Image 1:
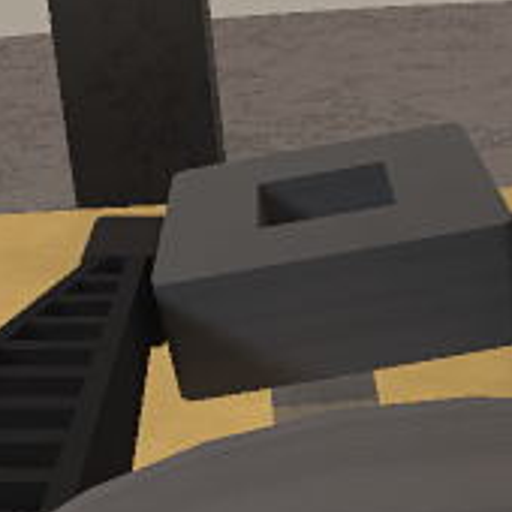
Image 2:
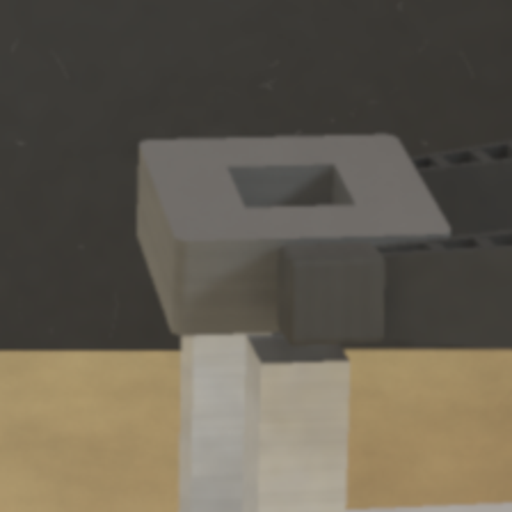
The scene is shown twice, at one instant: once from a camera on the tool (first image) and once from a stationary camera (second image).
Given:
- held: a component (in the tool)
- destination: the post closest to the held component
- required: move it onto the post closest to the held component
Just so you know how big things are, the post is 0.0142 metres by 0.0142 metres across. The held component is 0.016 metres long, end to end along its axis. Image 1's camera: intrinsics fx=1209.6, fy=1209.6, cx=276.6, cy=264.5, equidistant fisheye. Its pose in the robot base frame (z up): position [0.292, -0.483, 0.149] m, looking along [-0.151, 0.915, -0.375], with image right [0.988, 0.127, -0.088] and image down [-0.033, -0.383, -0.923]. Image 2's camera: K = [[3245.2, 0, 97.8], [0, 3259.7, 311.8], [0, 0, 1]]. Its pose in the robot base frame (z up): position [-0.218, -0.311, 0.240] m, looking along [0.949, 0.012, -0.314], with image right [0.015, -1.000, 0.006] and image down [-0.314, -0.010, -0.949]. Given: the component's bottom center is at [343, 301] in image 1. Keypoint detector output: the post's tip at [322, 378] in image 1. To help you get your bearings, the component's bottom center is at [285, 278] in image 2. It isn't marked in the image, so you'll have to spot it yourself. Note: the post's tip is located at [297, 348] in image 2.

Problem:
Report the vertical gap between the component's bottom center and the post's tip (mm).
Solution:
10.6 mm
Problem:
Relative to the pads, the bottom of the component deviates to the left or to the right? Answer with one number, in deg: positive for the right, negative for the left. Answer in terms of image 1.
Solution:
10.2
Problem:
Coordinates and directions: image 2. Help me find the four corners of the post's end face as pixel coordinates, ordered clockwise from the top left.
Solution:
[246, 335], [332, 332], [350, 361], [261, 364]
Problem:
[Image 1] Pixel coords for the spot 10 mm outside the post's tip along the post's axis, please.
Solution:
[317, 312]
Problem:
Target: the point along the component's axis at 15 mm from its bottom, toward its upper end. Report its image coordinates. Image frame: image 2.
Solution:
[290, 190]
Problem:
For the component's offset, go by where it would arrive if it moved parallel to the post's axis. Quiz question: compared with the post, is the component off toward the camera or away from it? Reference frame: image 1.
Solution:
Away from it
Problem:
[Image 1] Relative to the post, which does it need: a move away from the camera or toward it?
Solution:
toward
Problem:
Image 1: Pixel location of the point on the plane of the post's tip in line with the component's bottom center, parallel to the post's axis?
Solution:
[348, 371]
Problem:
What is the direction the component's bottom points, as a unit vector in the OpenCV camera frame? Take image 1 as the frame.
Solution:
[0.18, 0.91, 0.38]
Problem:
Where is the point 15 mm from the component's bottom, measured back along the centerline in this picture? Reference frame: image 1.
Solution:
[324, 198]
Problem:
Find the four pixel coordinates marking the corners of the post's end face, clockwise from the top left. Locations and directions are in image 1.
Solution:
[270, 360], [370, 351], [378, 398], [271, 407]
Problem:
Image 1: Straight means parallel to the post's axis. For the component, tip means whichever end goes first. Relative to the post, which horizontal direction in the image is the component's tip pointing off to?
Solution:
Right
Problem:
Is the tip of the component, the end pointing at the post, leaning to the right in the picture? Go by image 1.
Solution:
Yes
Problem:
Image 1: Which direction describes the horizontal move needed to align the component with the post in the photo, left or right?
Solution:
Left
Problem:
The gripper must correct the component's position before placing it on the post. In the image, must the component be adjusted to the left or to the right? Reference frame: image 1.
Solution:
To the left
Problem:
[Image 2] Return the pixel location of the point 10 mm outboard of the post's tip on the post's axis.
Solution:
[299, 288]
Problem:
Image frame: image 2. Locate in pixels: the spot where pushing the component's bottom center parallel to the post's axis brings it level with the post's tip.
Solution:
[284, 341]
